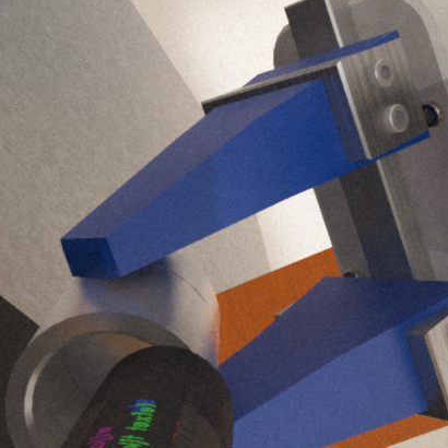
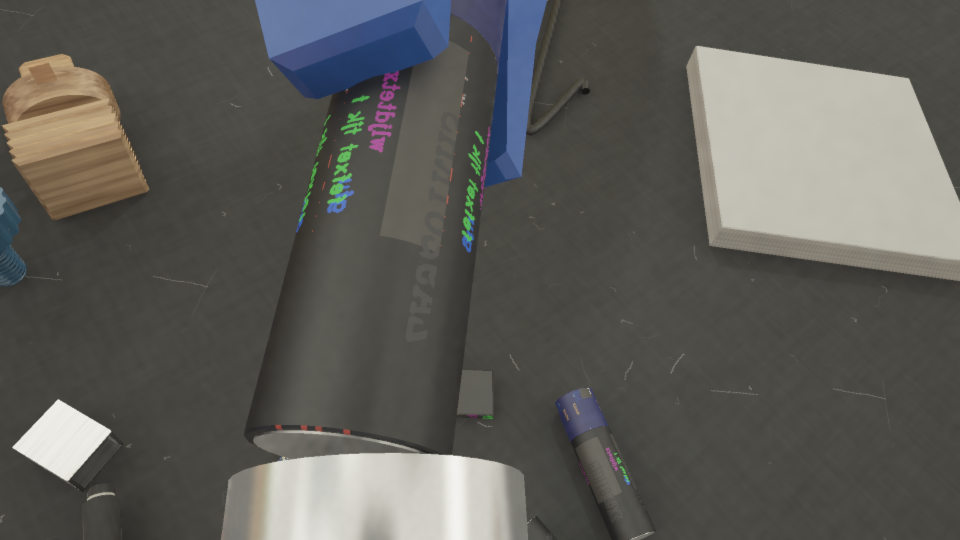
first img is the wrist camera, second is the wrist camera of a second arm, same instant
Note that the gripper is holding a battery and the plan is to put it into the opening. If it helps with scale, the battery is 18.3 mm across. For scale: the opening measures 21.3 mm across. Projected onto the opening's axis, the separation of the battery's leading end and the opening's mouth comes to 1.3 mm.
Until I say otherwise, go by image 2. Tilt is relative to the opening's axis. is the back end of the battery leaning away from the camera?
no
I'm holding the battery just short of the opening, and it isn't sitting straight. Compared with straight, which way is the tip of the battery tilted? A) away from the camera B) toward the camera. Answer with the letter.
A
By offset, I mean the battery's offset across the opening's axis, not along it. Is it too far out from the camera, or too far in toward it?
Too far in toward the camera, 6.8 mm.
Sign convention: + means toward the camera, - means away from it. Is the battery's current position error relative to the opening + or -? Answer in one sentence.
The error is +.
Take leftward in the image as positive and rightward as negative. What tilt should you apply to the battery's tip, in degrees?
-8°
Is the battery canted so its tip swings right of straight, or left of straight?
Left
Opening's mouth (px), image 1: (109, 411)
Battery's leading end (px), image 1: (164, 414)
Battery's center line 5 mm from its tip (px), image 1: (159, 429)
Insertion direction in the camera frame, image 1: [0.02, -0.16, 0.99]
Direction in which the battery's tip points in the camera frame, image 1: [0.05, -0.02, 1.00]
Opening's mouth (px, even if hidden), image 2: (380, 484)
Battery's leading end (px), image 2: (348, 455)
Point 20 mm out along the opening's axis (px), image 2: (385, 298)
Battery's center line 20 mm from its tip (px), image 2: (385, 257)
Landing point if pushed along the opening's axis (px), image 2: (347, 471)
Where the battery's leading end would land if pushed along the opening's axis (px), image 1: (165, 409)
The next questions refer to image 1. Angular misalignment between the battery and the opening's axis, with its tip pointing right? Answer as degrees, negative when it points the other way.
4
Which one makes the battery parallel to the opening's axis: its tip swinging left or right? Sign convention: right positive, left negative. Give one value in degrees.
-4
